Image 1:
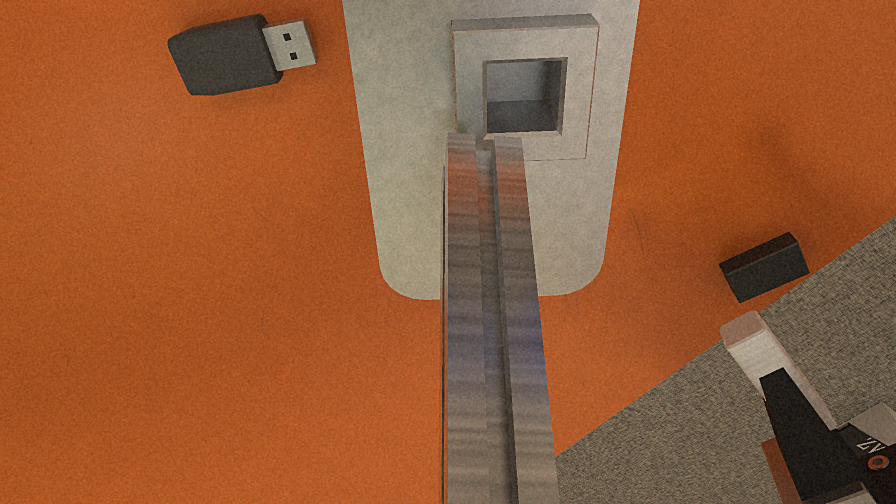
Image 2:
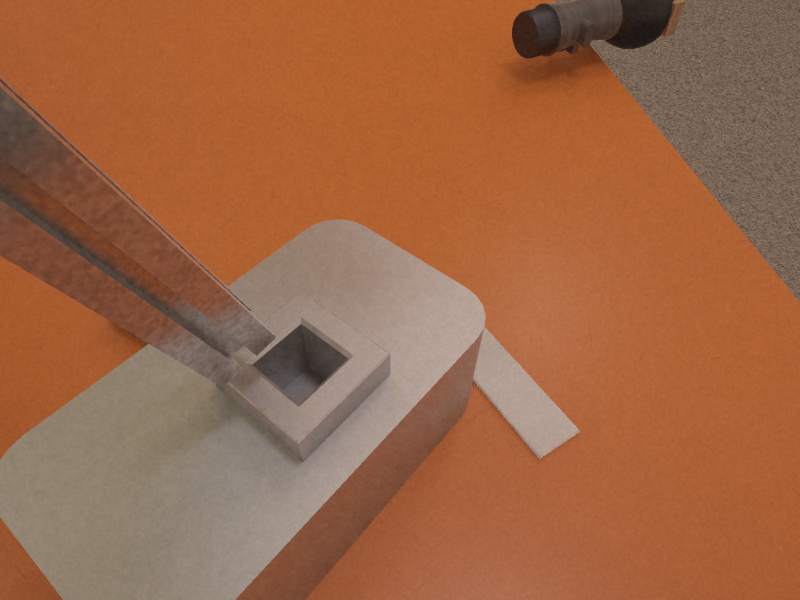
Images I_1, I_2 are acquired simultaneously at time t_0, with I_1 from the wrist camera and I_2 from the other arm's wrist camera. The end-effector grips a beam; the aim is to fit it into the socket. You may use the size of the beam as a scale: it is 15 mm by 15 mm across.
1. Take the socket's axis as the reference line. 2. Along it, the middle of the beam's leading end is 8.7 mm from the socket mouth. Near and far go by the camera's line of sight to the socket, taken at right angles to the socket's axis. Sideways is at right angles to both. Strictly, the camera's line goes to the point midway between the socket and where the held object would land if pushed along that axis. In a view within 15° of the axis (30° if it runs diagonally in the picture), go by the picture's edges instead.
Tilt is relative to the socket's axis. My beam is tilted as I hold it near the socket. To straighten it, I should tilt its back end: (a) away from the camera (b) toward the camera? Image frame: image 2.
a

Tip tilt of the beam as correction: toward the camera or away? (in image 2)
As correction, the tip should be tilted 9° toward the camera.

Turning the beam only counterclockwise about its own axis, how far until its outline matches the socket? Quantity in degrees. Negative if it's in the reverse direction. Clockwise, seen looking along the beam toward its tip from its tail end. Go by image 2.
8

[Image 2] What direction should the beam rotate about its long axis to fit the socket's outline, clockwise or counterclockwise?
Counterclockwise

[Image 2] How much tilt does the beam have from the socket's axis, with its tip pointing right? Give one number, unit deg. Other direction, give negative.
17

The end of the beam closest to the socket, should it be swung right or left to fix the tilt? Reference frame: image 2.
It should be swung left.

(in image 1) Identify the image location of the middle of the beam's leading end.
[479, 161]

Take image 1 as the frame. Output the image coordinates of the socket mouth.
[523, 100]

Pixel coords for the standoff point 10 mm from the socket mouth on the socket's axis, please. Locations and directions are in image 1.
[529, 118]

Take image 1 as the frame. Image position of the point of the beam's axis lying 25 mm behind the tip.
[483, 258]

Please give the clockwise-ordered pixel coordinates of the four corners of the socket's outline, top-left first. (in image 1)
[487, 65], [562, 62], [557, 132], [487, 135]

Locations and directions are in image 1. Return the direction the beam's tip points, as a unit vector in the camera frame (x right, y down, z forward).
[0.00, -0.82, 0.58]

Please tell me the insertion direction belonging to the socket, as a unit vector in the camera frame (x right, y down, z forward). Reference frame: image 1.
[0.00, -0.58, 0.81]

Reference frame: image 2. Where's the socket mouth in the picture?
[299, 359]

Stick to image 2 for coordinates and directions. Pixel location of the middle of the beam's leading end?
[230, 340]

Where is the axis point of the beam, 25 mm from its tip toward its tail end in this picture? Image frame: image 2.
[164, 290]

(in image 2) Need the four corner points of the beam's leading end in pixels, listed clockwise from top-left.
[185, 342], [237, 295], [276, 337], [222, 387]

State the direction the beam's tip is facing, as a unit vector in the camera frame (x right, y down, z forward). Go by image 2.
[0.21, 0.42, 0.89]

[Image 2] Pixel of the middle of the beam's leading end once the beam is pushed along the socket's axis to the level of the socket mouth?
[238, 362]

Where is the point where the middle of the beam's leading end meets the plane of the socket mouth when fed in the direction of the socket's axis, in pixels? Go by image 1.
[477, 143]
